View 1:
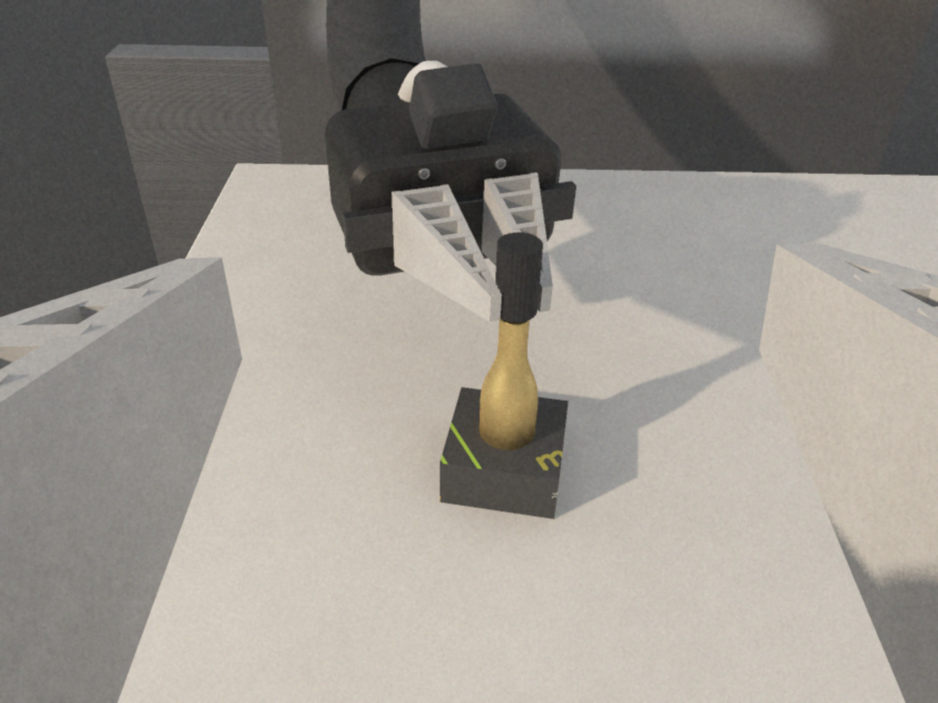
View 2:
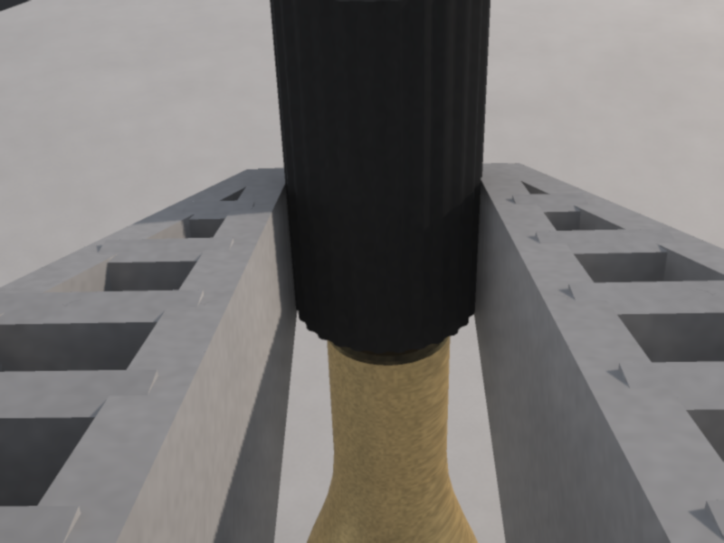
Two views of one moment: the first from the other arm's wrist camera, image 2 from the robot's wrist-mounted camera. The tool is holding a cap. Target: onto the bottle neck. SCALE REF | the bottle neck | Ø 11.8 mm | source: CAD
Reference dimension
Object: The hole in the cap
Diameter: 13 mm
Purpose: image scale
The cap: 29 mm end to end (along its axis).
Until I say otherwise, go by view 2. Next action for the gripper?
It's lined up and straight, so push it straight on.
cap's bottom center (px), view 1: (515, 309)
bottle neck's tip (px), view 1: (514, 316)
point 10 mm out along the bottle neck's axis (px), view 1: (516, 294)
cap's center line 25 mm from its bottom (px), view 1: (519, 253)
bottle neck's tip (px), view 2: (388, 325)
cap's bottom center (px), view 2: (385, 299)
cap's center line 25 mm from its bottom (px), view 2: (380, 30)
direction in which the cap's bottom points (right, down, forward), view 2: [0.04, 0.86, 0.52]
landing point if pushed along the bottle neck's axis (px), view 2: (386, 325)
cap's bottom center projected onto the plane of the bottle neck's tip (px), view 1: (515, 316)
